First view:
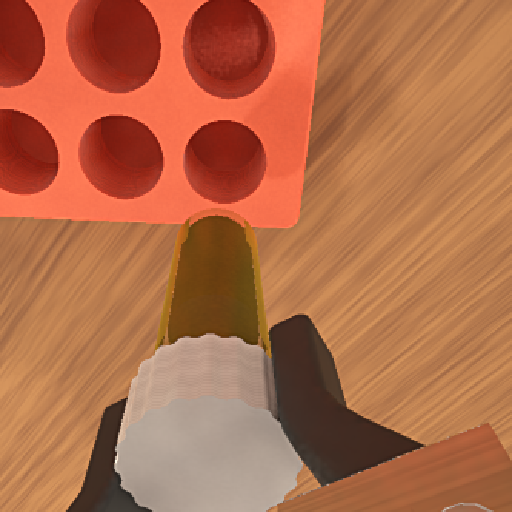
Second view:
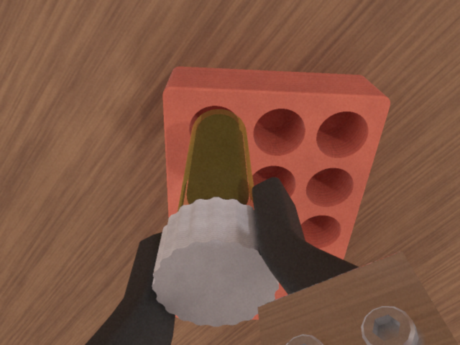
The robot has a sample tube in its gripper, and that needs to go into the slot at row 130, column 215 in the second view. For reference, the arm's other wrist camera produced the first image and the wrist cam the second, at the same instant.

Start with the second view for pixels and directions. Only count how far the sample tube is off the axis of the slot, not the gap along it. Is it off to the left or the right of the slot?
right
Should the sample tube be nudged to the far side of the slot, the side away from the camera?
Yes
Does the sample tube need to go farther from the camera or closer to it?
Farther from the camera, by 11.7 mm.
